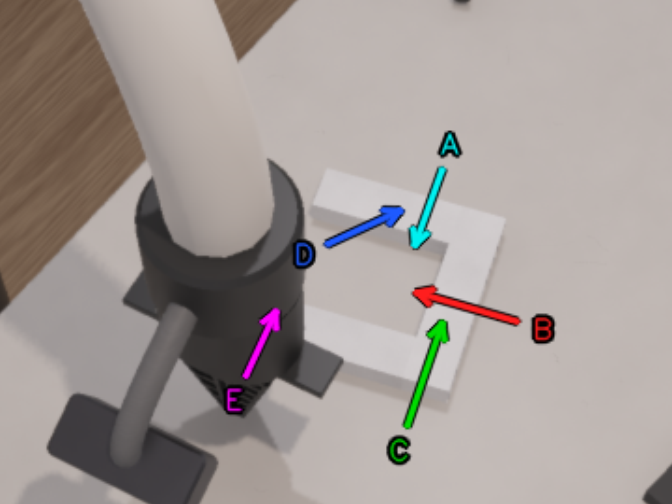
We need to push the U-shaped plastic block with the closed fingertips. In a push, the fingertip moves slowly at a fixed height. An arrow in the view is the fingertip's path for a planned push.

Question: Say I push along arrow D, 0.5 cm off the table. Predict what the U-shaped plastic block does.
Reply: It slides, and turns clockwise by about 20° (seen from above).
